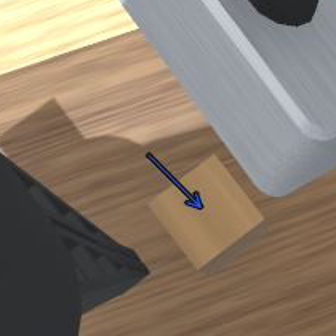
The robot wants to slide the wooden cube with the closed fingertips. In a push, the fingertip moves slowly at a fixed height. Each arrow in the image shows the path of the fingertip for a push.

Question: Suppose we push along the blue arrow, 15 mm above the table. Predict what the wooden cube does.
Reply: It slides along with almost no turn.
